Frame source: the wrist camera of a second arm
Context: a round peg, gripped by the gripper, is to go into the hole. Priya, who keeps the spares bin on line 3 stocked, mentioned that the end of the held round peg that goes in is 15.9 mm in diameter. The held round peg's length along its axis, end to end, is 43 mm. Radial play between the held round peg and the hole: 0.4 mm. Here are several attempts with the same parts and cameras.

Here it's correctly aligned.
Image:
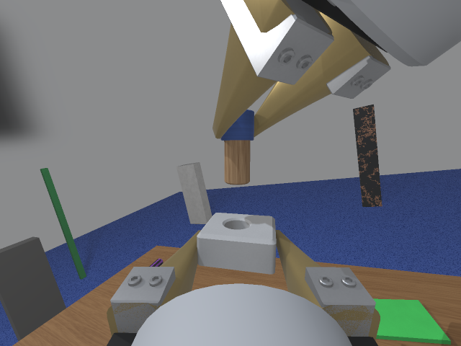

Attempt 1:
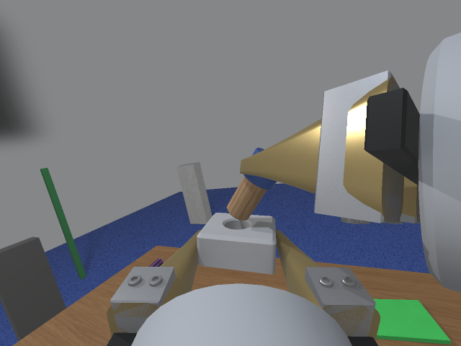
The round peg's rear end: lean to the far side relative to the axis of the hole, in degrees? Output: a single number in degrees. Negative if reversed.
-13.1
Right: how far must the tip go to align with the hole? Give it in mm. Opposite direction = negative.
-0.1
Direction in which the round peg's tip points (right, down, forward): [-0.45, 0.82, 0.36]
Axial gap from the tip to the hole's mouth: 7.0 mm

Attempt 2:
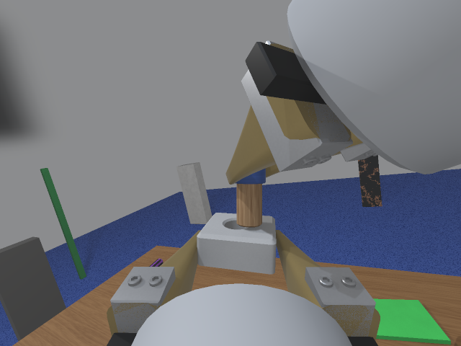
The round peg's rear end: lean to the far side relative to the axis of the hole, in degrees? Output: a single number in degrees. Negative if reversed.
+7.5
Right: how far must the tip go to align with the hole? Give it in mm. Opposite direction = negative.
-7.8
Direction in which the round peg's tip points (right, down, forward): [0.00, 1.00, 0.04]
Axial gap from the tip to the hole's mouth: 1.1 mm

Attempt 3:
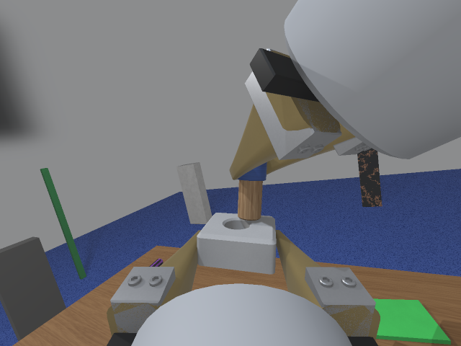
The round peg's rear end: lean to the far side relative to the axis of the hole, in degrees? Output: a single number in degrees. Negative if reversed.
+5.7
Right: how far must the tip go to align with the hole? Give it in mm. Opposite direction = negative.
-8.0
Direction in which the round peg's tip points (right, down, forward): [-0.04, 1.00, 0.07]
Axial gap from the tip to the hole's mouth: 1.3 mm

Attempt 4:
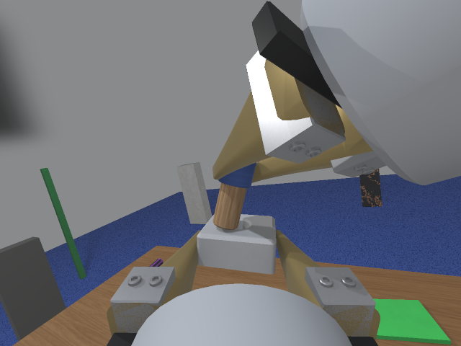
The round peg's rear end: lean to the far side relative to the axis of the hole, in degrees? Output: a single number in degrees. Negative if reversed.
+3.9
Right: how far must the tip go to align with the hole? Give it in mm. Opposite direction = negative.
+7.6
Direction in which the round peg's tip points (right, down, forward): [-0.22, 0.97, 0.10]
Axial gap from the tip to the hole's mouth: 1.8 mm

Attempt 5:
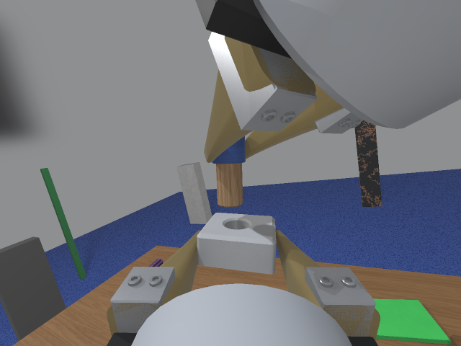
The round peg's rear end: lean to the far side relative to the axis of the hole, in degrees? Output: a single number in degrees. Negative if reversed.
+2.7
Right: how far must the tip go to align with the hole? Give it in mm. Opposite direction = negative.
+4.3
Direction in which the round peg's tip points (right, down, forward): [0.03, 0.99, 0.12]
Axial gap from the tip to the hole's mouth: 13.7 mm

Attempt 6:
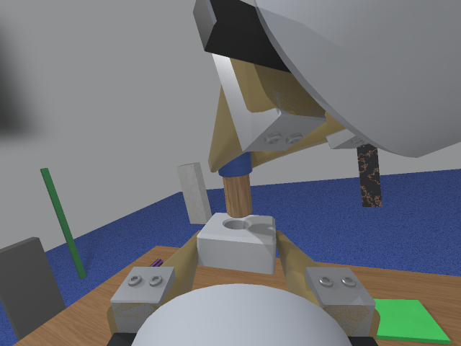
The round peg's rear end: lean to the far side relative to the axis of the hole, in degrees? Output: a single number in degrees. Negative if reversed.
-5.3
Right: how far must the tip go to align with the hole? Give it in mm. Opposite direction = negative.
-1.8
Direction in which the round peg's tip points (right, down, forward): [0.11, 0.96, 0.25]
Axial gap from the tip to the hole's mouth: 8.3 mm

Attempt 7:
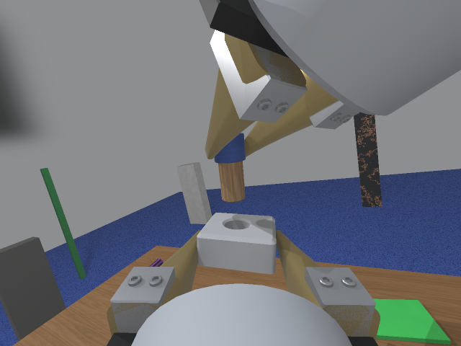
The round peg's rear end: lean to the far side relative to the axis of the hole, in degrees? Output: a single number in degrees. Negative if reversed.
-3.7
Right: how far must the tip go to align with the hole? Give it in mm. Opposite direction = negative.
+2.2
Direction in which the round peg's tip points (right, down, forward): [0.09, 0.97, 0.23]
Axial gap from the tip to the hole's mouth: 14.4 mm
